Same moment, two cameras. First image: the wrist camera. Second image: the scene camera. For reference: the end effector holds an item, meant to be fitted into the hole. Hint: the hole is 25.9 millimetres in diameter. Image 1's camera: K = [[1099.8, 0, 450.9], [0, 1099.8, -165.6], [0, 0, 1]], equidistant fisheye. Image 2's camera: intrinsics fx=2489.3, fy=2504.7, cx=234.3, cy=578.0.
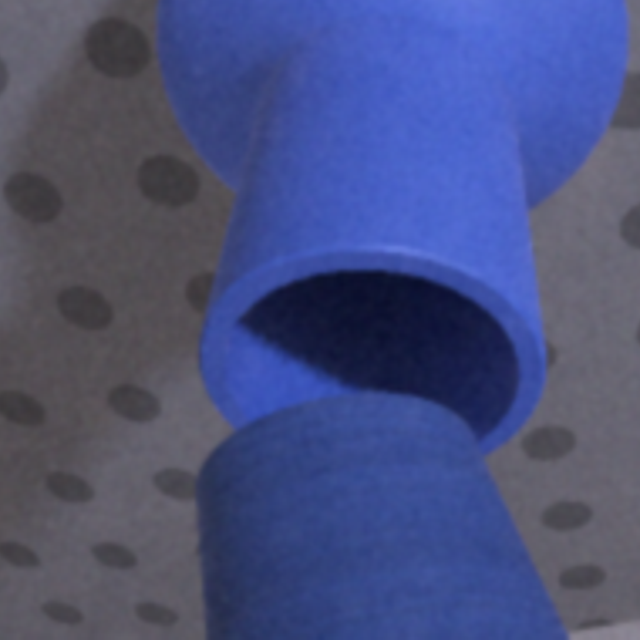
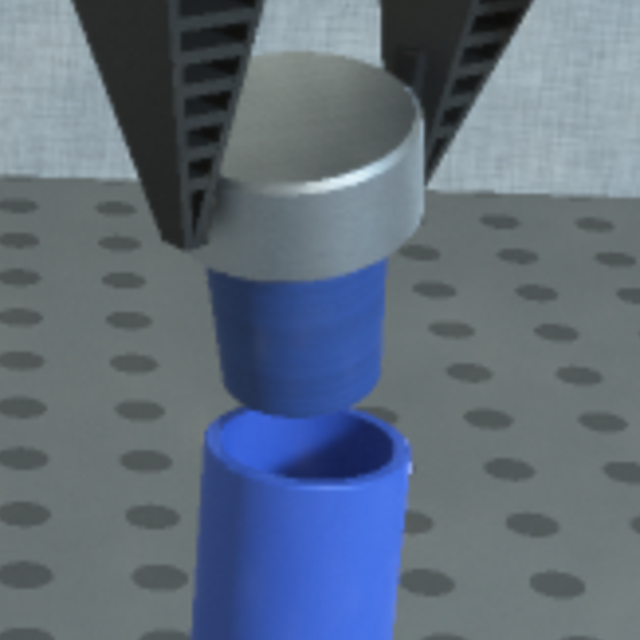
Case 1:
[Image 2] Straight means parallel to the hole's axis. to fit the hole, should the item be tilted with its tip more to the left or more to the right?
left

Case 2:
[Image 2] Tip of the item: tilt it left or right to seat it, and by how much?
Left by 6°

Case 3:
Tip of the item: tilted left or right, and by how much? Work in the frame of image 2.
Right by 6°

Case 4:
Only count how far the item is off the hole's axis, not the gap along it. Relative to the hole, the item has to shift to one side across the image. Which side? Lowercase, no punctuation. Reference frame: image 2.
right

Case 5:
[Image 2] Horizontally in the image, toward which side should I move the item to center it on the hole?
The right.

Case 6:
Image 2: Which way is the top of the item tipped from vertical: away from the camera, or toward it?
toward

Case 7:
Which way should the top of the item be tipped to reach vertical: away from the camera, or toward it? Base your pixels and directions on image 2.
away

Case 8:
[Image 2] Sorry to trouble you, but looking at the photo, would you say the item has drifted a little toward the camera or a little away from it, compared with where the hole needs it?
away
